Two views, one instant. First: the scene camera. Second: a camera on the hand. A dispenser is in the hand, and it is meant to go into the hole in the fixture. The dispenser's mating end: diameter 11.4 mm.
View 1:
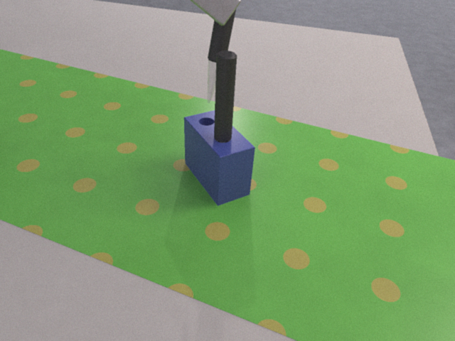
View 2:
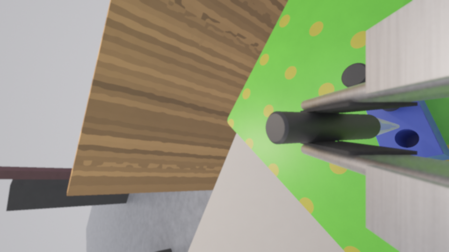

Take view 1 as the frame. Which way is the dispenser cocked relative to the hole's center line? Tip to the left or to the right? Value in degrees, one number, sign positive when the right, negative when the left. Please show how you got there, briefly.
Tip at (208, 102)
30 mm back along its center line: (216, 60)
If it were straight, that would be at (209, 62)
The difference has a component of 7.1 px to the right
At about 1.47 px/mm, that's 7.1 / 1.47 = 4.8 mm
Its tail end leans asin(4.8 / 30) = 9° that way, so its tip points to the left
Final answer: -9
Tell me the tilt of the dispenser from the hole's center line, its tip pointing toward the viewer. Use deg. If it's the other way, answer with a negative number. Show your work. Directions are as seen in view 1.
If it were straight, the dispenser would be seen about 62° from end-on
It's seen about 73° from end-on
Its tail end leans 73 - 62 = 11° away from the viewer, so its tip points toward the viewer
Final answer: 11
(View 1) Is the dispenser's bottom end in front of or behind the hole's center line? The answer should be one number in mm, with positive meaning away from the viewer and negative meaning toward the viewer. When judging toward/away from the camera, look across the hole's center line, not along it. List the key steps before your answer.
View 1: tip at (208, 102), hole at (206, 121)
View 2: tip at (397, 126), hole at (406, 138)
Let g be the gap along the axis, d the offset away from view 1's camera, and s the offset to the right in view 1
s ≈ 1.3 mm
In view 1 it looks 13.7 mm out along the axis: 0.86 g + 0.51 d = 13.7
In view 2 it looks -3.8 mm across the axis (down is positive): 0.93 d + 0.37 s = -3.8
Solving: g = 18.7 mm, d = -4.6 mm
Final answer: -4.6
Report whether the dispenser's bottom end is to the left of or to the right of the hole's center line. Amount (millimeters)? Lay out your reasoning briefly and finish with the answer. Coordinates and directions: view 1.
Tip at (208, 102), hole at (206, 121)
Gap along the axis ≈ 18.7 mm
Pushed straight in, it lands at (208, 124)
Its miss has a component of 1.7 px to the right
Scale that way ≈ 1.32 px/mm
Offset = 1.7 / 1.32 = 1.3 mm
Final answer: Right, 1.3 mm
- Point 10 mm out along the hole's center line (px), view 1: (206, 109)
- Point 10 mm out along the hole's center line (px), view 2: (402, 136)
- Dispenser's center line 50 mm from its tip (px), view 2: (343, 126)
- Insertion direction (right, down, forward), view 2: [0.78, 0.15, 0.61]
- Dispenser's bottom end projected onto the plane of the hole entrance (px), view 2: (405, 130)
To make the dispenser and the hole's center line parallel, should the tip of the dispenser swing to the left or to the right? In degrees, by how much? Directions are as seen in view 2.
Left, 12°
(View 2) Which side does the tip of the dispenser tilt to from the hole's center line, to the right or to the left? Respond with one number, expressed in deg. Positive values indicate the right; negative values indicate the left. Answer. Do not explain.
12
